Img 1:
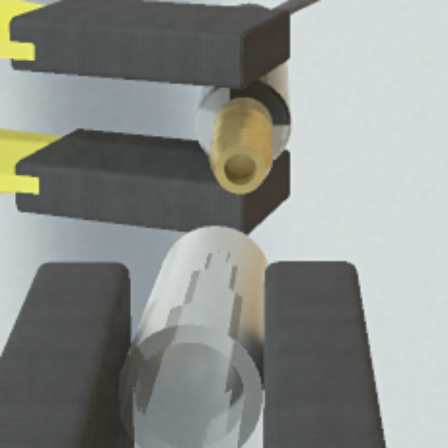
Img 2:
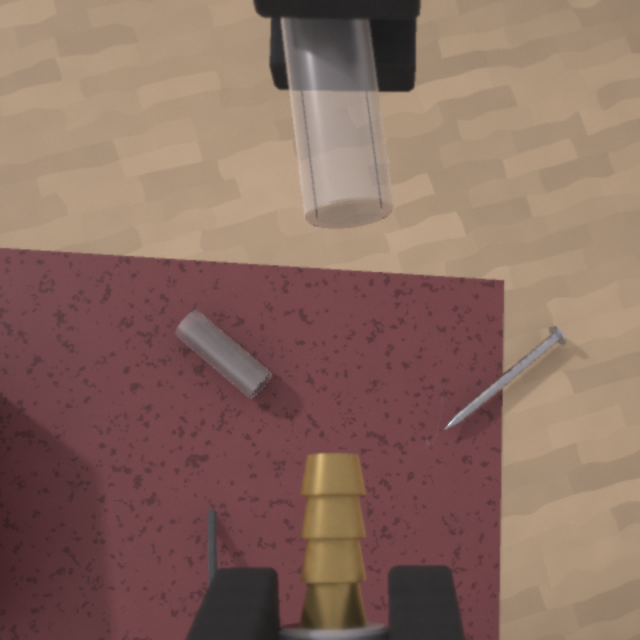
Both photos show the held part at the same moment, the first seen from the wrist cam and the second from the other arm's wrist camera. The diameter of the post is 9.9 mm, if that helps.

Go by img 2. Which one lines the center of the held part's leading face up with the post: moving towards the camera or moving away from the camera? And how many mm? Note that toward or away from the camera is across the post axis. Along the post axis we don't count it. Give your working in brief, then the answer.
Img 2: leading end at (349, 214), post at (332, 455)
Img 1: leading end at (216, 280), post at (240, 169)
Let g be the gap along the axis, d the offset away from img 2's camera, and s the offset to the right in img 2
s ≈ 2.8 mm
In img 2 it looks 37.0 mm out along the axis: 1.0 g - 0.07 d = 37.0
In img 1 it looks -2.0 mm across the axis (right is positive): 0.99 d + 0.12 s = -2.0
Solving: g = 36.8 mm, d = -2.4 mm
Answer: 2.4 mm away
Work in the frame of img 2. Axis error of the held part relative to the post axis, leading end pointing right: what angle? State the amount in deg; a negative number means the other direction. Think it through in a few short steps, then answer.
Leading end at (349, 214)
30 mm back along its center line: (326, 33)
If it were straight, that would be at (348, 34)
The difference has a component of 21.8 px left
At about 6.29 px/mm, that's 21.8 / 6.29 = 3.5 mm
Its back end leans asin(3.5 / 30) = 7° that way, so its leading end points right
Answer: 7
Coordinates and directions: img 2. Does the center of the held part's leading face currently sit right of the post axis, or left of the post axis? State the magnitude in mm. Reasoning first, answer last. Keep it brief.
Leading end at (349, 214), post at (332, 455)
Gap along the axis ≈ 36.9 mm
Pushed straight on, it lands at (351, 453)
Its miss has a component of 18.5 px right
Scale that way ≈ 6.69 px/mm
Offset = 18.5 / 6.69 = 2.8 mm
Answer: 2.8 mm right
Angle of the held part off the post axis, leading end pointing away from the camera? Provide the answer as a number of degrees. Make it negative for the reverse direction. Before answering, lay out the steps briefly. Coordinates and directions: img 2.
Leading end at (349, 214)
30 mm back along its center line: (326, 33)
If it were straight, that would be at (348, 34)
The difference has a component of 1.6 px towards the camera
At about 3.34 px/mm, that's 1.6 / 3.34 = 0.5 mm
Its back end leans asin(0.5 / 30) = 1° that way, so its leading end points away from the camera
Answer: 1
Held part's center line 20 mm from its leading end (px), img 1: (204, 329)
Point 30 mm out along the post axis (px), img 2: (332, 262)
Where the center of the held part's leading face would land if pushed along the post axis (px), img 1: (225, 187)
